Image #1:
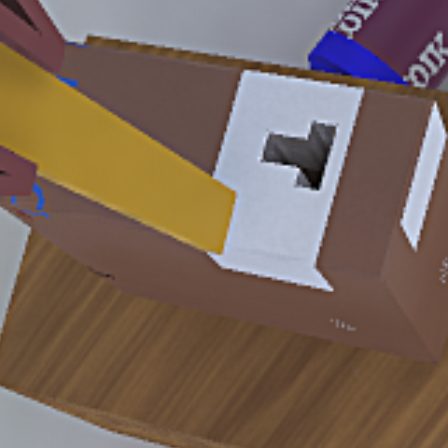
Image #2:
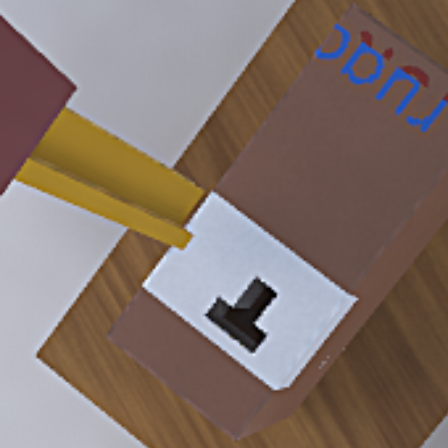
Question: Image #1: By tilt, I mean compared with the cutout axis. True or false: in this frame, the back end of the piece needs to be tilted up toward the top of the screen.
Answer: True
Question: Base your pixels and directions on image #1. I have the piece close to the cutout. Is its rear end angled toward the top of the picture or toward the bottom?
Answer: Bottom
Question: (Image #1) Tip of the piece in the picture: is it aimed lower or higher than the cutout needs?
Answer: higher
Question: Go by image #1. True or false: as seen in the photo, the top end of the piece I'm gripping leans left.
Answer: True
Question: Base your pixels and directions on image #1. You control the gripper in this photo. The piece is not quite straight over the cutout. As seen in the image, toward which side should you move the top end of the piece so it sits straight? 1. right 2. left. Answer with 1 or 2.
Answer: 1
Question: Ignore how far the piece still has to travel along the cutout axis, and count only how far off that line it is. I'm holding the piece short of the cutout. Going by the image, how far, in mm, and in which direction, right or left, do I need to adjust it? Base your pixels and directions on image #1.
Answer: 9 mm, right
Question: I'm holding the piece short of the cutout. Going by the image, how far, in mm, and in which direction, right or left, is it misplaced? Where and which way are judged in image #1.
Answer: 9 mm, left
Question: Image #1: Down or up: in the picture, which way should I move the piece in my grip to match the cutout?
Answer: up
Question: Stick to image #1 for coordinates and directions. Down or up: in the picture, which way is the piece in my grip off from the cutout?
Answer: down
